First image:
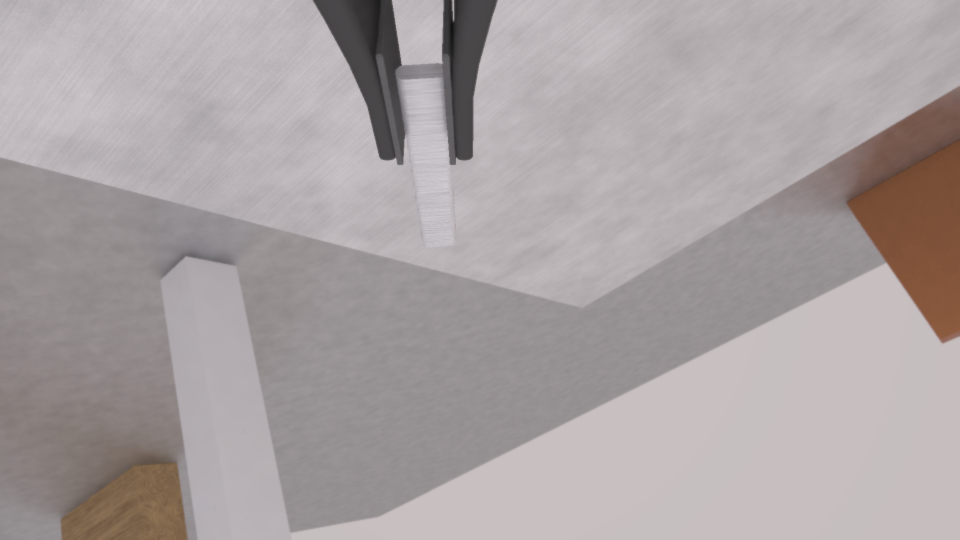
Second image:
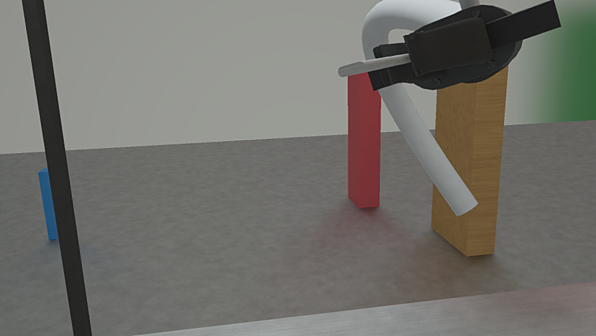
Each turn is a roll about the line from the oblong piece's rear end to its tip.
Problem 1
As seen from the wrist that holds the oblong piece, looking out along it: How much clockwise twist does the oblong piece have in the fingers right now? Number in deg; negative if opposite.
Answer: -5
